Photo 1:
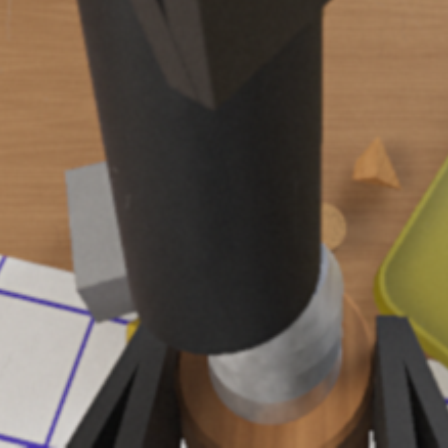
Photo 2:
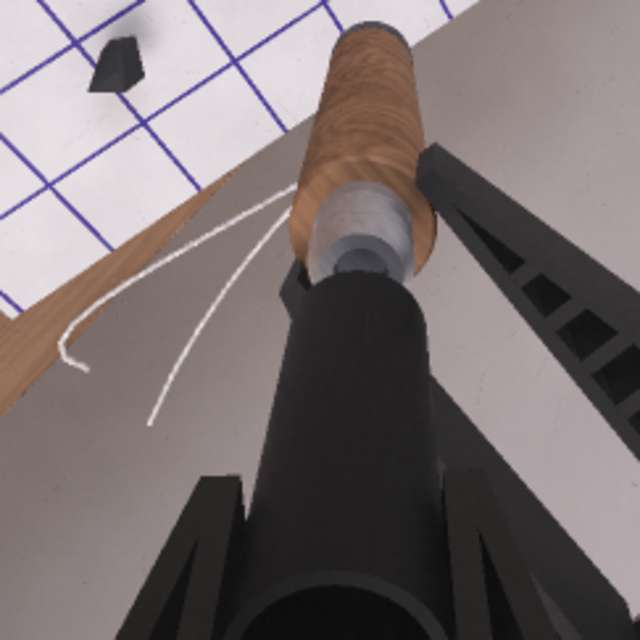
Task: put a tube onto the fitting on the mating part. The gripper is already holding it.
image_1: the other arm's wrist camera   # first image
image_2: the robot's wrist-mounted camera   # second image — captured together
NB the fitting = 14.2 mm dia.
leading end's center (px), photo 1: (227, 265)
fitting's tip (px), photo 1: (271, 263)
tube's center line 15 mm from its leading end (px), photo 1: (216, 133)
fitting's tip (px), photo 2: (360, 274)
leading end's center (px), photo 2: (358, 333)
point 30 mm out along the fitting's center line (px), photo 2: (352, 428)
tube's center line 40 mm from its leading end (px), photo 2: (340, 611)
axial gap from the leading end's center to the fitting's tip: 4.8 mm
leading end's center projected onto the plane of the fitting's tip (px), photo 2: (359, 313)
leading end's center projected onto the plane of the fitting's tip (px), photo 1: (230, 300)
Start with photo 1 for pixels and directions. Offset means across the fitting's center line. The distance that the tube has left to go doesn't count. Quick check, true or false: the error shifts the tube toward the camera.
True
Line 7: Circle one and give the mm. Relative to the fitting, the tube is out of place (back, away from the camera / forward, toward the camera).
Forward, toward the camera, 3.4 mm
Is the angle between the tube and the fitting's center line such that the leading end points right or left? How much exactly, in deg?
left, 0.4°
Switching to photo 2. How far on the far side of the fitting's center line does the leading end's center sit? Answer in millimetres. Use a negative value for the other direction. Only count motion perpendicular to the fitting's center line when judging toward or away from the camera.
5.3
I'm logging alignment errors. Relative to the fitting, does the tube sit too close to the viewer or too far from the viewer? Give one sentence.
It sits too far from the viewer.
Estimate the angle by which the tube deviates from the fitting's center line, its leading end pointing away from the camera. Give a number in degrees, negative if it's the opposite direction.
0.9
